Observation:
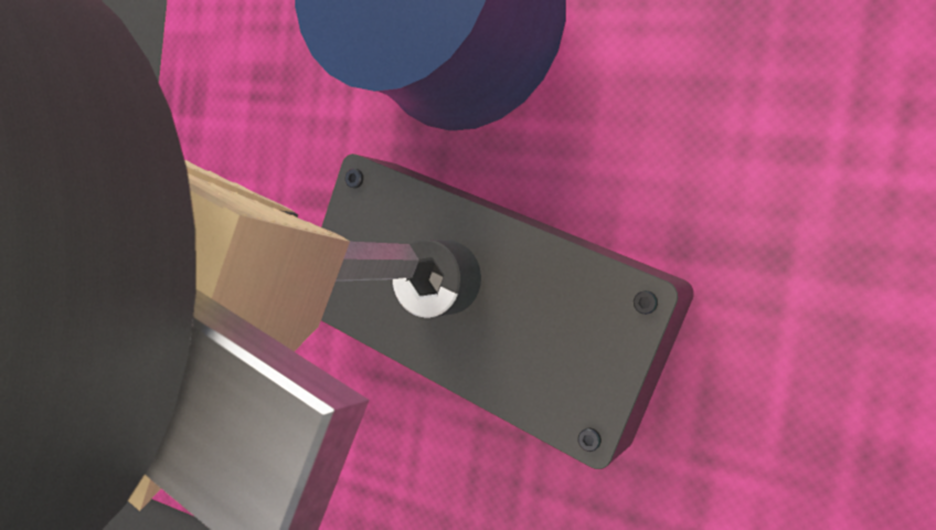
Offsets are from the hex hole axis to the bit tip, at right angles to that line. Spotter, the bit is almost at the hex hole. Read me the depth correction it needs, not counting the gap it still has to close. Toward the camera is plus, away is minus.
+1.1 mm
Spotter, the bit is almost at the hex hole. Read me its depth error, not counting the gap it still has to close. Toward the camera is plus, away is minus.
-1.1 mm
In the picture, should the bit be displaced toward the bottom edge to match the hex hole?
Yes
